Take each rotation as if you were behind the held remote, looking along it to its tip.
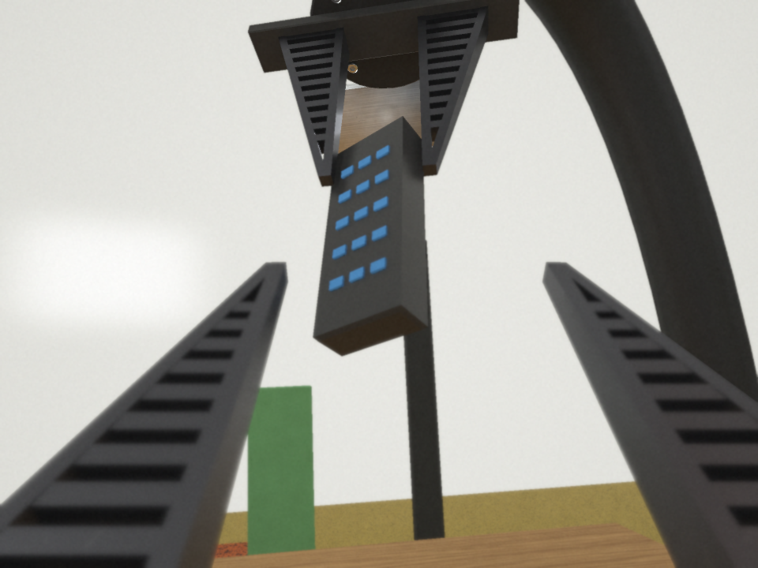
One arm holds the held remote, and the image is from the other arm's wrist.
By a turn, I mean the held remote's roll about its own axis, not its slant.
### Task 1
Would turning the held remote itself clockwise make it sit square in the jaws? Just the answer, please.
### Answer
No
